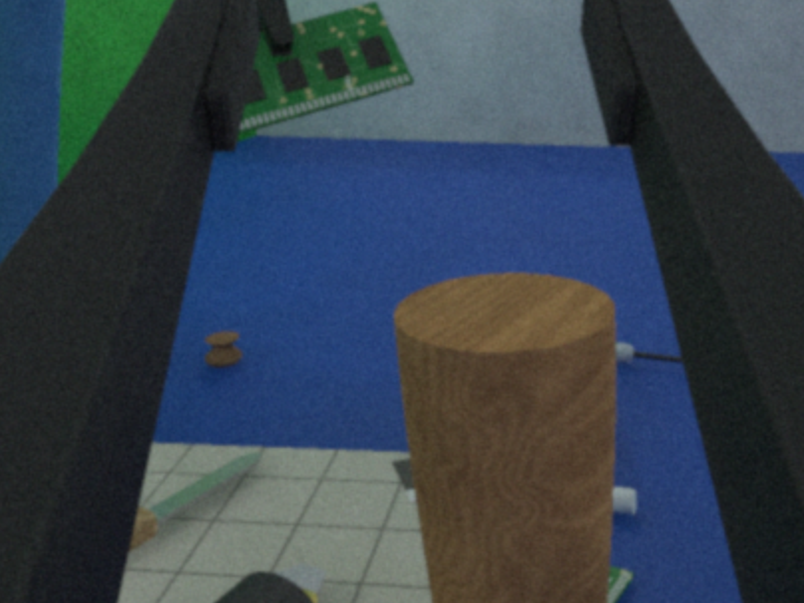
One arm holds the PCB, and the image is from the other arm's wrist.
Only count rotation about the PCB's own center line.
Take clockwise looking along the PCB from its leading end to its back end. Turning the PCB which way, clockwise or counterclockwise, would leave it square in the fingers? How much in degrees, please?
16 deg clockwise
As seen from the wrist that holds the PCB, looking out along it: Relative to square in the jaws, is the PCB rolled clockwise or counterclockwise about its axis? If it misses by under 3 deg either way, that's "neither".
Clockwise
